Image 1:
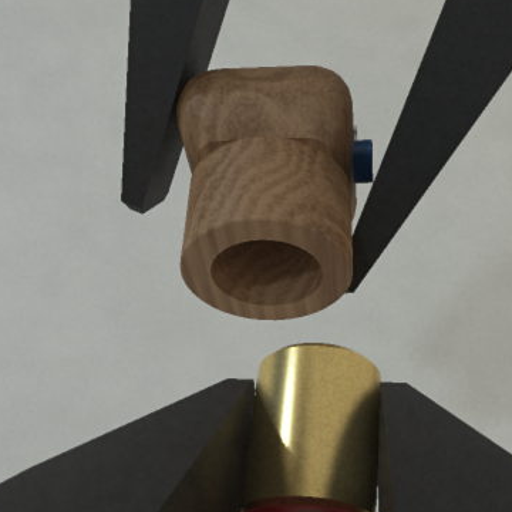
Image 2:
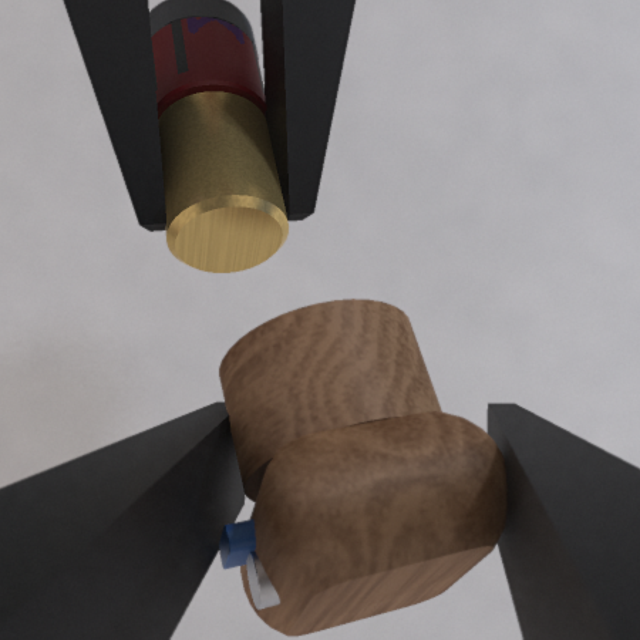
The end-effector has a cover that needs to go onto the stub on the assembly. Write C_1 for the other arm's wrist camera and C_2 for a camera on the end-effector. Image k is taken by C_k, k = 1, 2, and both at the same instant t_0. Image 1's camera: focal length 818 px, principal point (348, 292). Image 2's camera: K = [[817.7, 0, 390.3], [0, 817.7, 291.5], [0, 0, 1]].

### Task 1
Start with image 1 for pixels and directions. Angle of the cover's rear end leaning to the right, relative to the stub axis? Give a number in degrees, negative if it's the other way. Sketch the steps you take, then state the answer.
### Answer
Leading end at (266, 274)
30 mm back along its center line: (272, 160)
If it were straight, that would be at (282, 156)
The difference has a component of 9.2 px to the left
At about 4.75 px/mm, that's 9.2 / 4.75 = 1.9 mm
Its rear end leans asin(1.9 / 30) = 4° that way, so its leading end points to the right
Answer: -4

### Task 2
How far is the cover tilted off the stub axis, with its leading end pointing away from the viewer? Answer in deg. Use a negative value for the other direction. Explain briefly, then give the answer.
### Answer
Leading end at (266, 274)
30 mm back along its center line: (272, 160)
If it were straight, that would be at (282, 156)
The difference has a component of 4.1 px away from the viewer
At about 3.17 px/mm, that's 4.1 / 3.17 = 1.3 mm
Its rear end leans asin(1.3 / 30) = 2° that way, so its leading end points toward the viewer
Answer: -2

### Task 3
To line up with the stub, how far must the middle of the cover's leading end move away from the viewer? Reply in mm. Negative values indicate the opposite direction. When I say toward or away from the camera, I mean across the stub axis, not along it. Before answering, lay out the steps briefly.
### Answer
Image 1: leading end at (266, 274), stub at (320, 368)
Image 2: leading end at (317, 352), stub at (229, 241)
Let g be the gap along the axis, d the offset away from image 1's camera, and s the offset to the right in image 1
s ≈ -11.4 mm
In image 1 it looks 17.0 mm out along the axis: 0.89 g - 0.46 d - 0.02 s = 17.0
In image 2 it looks 20.4 mm out along the axis: 0.79 g + 0.61 d - 0.02 s = 20.4
Solving: g = 21.5 mm, d = 5.2 mm
Answer: -5.2

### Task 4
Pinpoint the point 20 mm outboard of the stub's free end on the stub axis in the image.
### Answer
(328, 272)

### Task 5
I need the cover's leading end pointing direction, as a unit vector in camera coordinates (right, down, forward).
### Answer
[0.01, 0.82, -0.57]

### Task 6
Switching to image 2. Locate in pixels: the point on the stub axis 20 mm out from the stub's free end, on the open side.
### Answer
(245, 339)

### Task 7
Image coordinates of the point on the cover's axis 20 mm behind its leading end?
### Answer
(348, 463)

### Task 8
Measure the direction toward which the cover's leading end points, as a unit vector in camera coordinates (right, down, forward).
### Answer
[-0.29, -0.83, 0.48]

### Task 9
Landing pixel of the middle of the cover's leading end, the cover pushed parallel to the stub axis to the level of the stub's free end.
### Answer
(295, 250)

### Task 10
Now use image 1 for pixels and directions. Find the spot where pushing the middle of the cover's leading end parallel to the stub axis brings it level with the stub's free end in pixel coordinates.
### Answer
(253, 375)

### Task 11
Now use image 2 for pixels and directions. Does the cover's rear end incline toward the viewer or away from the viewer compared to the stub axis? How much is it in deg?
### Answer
3 degrees away

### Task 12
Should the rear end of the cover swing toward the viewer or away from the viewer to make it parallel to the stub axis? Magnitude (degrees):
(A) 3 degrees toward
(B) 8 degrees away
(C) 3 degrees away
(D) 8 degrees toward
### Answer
A
